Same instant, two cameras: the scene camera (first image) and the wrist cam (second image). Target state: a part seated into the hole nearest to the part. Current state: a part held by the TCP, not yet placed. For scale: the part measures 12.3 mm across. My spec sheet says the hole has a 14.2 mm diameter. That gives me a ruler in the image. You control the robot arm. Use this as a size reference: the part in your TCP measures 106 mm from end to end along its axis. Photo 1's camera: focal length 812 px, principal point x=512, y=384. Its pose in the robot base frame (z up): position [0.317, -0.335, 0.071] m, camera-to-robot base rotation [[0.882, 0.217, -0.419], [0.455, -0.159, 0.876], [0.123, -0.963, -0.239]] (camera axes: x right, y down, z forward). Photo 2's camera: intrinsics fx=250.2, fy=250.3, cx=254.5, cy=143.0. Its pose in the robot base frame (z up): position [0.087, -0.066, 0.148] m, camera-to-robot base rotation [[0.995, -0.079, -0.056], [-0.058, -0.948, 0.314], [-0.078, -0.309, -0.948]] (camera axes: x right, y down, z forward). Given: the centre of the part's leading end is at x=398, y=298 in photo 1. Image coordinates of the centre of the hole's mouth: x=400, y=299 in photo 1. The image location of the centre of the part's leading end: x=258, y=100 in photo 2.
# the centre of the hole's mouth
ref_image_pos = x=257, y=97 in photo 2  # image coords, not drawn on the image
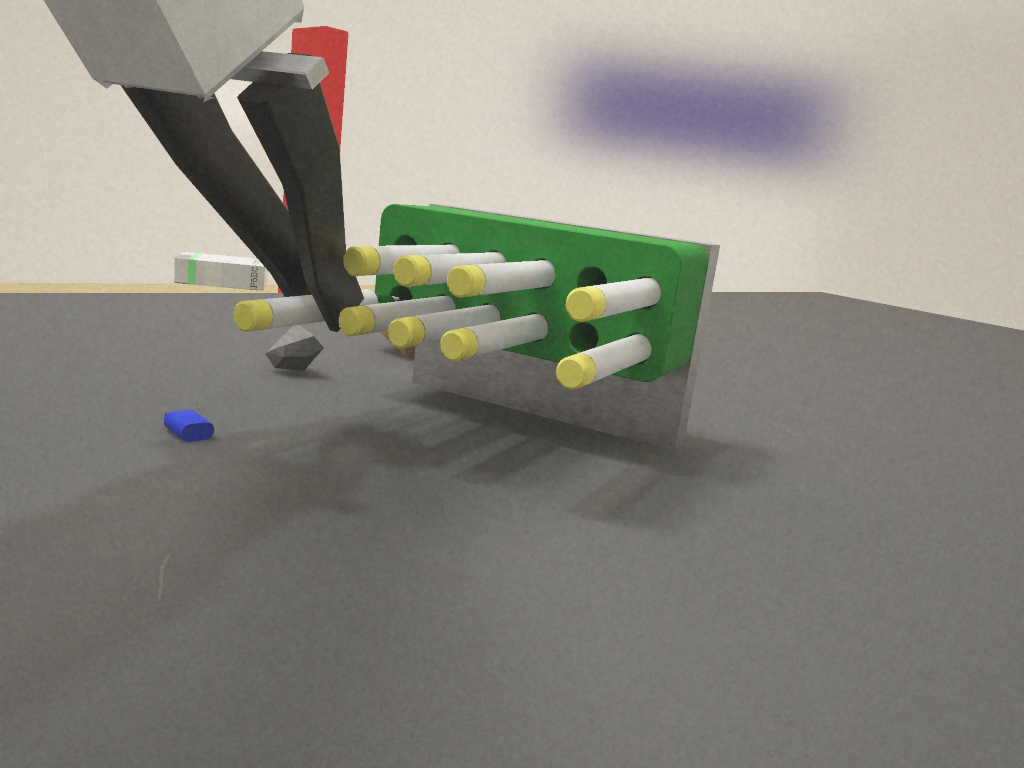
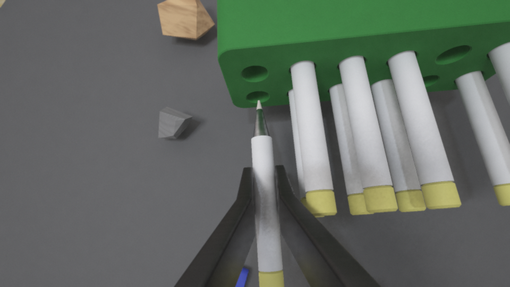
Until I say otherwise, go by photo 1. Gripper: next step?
It's lined up and straight, so guide it straight in.
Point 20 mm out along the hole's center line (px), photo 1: x=377, y=302
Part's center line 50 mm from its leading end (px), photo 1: x=334, y=306
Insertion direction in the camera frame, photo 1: [0.46, -0.16, 0.88]
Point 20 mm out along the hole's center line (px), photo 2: x=259, y=126
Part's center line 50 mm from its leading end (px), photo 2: x=264, y=180
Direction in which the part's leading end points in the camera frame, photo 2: [-0.06, -0.95, 0.31]
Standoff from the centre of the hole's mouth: 3 mm
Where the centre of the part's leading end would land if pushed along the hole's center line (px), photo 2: x=258, y=96
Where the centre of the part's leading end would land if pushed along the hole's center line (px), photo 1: x=401, y=298

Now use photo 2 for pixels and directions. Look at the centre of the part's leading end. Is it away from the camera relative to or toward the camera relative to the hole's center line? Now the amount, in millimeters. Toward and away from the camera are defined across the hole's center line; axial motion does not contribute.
Toward, 1 mm
